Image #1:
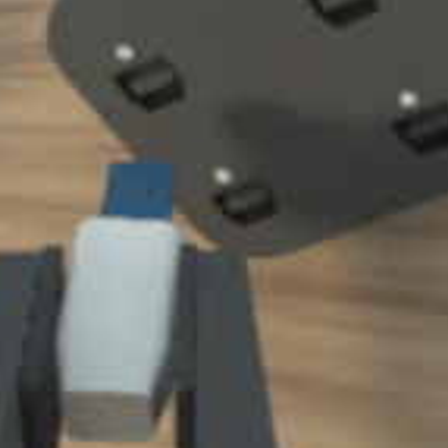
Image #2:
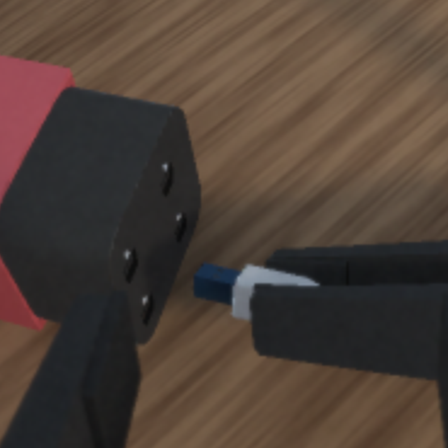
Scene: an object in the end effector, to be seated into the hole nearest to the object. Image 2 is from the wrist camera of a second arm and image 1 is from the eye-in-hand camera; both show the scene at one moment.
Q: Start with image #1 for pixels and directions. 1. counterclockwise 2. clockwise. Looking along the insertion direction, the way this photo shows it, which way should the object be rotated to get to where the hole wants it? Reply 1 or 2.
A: 1

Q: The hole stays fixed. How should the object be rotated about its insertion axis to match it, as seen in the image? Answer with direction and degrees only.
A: counterclockwise 32 degrees

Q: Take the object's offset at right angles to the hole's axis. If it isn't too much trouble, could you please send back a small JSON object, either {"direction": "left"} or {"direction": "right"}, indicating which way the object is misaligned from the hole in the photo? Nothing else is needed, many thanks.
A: {"direction": "right"}

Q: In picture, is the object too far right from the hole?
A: Yes

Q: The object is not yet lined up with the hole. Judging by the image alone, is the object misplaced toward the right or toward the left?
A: Toward the right
